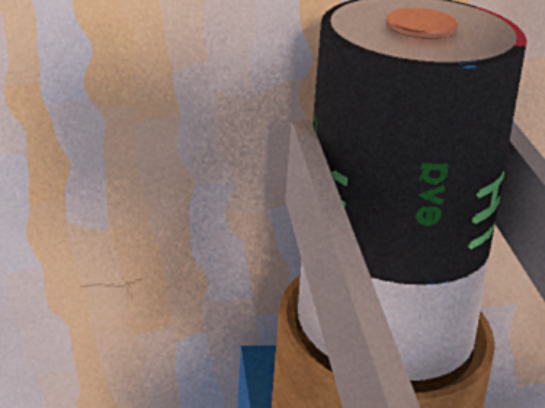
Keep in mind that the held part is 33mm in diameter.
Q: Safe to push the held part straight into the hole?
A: Yes. It's lined up and straight, so slide it straight in.
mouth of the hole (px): [384, 321]
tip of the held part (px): [384, 320]
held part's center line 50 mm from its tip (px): [413, 85]
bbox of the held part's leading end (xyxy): [297, 268, 474, 381]
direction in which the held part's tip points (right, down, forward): [0.00, 0.92, 0.39]

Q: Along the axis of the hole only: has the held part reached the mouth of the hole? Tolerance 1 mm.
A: yes
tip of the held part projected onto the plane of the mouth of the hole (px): [384, 321]
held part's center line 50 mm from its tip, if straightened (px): [415, 86]
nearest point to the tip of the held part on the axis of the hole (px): [384, 320]
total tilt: 0°
